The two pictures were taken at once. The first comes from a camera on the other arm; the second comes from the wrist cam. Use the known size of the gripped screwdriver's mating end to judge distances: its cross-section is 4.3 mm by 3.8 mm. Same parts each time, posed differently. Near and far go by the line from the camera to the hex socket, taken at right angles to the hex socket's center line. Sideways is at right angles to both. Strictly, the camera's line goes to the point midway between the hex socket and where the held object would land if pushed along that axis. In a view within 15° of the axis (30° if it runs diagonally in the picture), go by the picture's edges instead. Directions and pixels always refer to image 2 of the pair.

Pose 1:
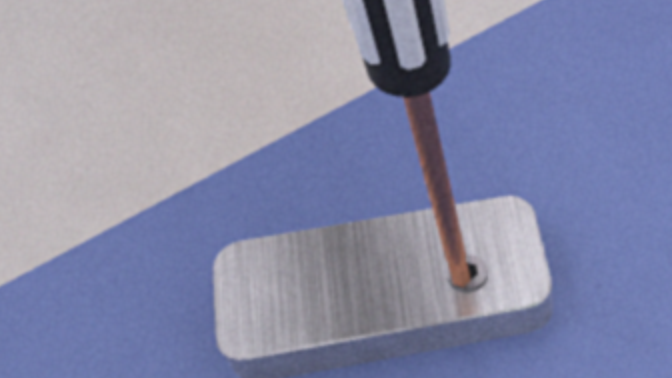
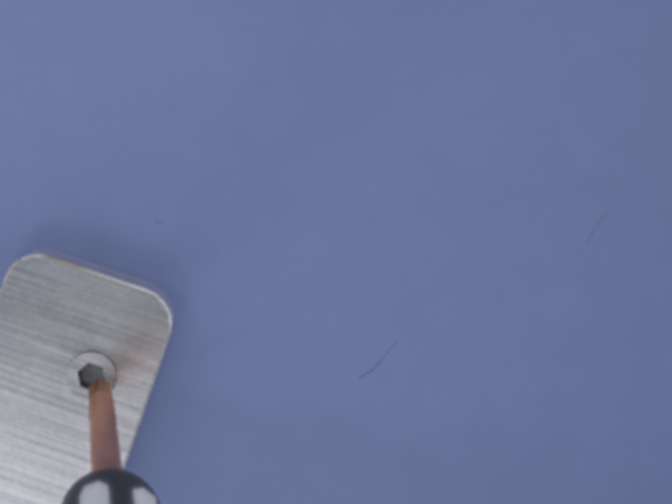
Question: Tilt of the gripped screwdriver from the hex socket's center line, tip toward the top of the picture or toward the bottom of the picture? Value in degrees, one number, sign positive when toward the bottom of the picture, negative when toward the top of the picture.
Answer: -3
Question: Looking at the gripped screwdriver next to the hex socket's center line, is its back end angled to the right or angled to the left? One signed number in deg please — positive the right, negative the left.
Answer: 6

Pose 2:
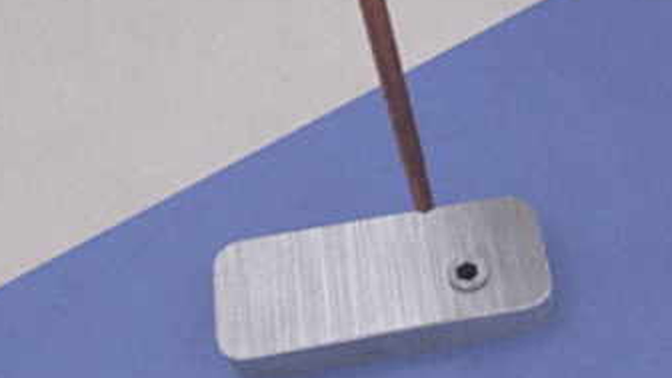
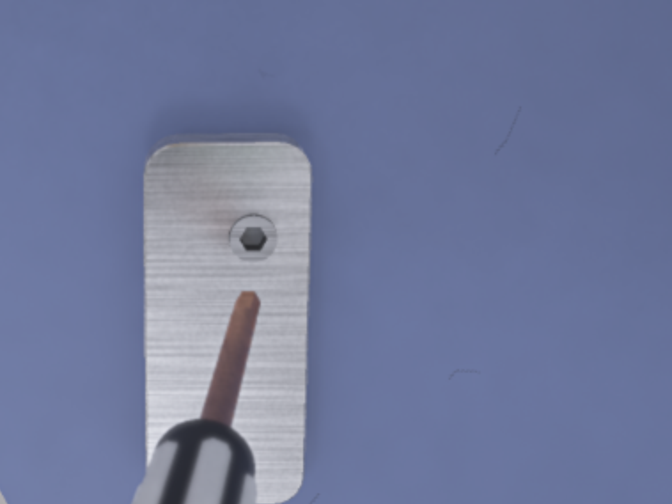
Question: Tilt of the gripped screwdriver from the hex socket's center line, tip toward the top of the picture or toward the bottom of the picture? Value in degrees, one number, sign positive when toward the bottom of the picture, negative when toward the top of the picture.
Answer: -1
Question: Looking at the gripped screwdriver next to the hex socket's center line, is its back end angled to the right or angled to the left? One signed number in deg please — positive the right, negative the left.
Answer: -8

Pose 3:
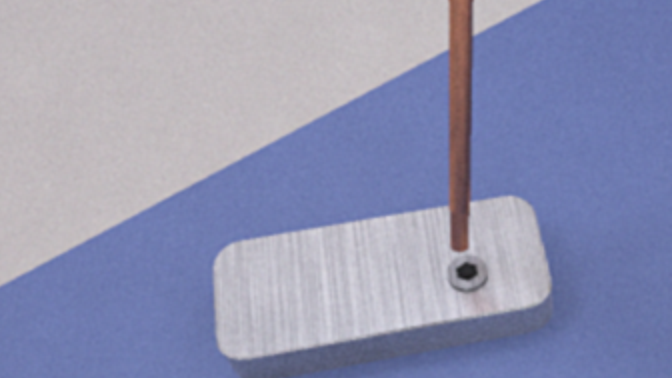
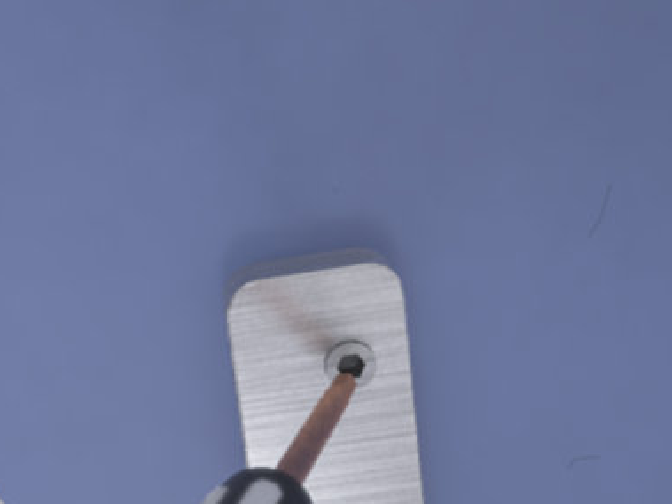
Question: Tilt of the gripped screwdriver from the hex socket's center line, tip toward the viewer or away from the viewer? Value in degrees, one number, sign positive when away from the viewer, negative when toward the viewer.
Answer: 14
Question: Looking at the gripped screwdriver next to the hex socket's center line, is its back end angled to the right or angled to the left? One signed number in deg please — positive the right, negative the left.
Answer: -13
